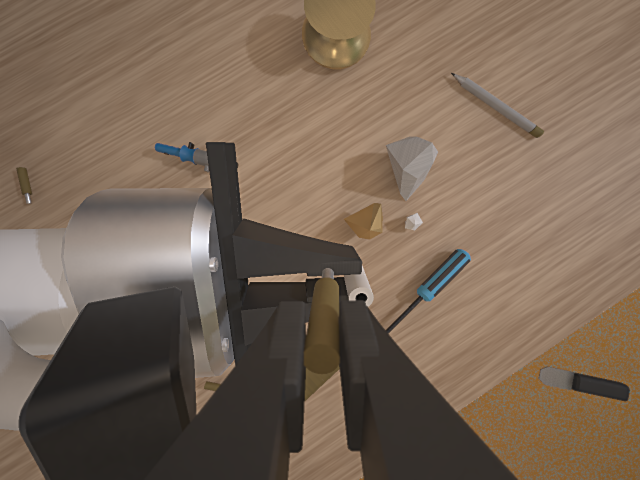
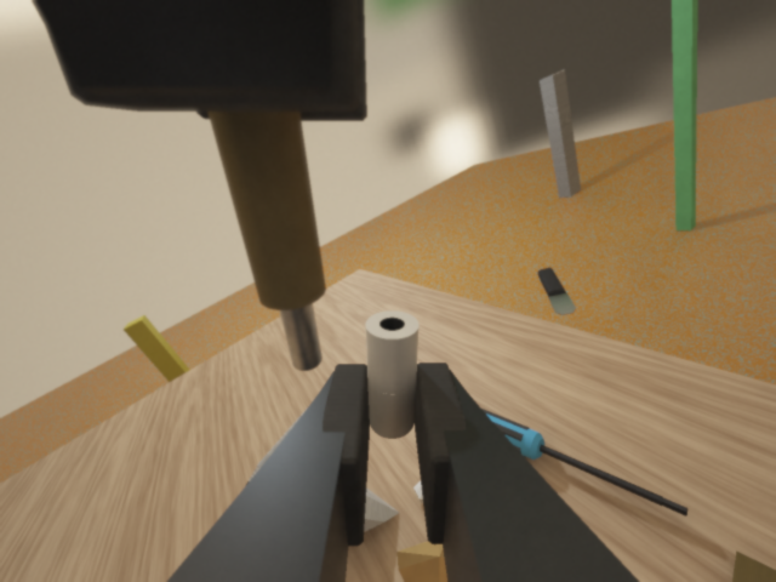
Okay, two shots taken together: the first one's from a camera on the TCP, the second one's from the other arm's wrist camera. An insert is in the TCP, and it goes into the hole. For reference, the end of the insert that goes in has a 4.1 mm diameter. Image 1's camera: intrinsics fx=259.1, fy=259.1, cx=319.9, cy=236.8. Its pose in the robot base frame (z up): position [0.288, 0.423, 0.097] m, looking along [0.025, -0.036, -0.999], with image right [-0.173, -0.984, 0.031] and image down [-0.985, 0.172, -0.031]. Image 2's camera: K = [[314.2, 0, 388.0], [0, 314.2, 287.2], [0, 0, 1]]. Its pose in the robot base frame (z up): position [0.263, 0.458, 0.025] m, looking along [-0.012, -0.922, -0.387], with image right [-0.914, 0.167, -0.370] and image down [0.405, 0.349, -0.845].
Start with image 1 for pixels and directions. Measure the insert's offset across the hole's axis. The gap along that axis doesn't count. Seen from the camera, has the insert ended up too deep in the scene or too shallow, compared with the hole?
Too shallow
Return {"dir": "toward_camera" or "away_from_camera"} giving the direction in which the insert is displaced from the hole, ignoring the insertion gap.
{"dir": "toward_camera"}
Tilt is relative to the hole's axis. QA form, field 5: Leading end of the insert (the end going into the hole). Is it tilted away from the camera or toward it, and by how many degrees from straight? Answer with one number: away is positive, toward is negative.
2.4°
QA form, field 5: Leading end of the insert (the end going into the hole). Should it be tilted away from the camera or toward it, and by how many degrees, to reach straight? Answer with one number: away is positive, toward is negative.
-2.4°
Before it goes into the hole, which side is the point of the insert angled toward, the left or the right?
It's angled toward the right.
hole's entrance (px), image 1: (361,298)
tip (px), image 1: (327,272)
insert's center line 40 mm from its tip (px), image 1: (321,354)
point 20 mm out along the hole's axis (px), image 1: (371,333)
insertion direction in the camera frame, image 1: [-0.01, -0.34, 0.94]
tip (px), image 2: (307,361)
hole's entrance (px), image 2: (392,323)
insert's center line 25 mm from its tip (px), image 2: (268,174)
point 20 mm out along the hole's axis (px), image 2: (392,213)
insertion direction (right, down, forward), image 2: [0.00, 0.90, 0.43]
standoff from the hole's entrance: 2.2 mm
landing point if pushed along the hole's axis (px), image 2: (309,373)
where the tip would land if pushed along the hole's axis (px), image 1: (327,270)
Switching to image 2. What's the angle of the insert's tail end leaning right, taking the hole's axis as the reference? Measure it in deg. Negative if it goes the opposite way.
-2.0
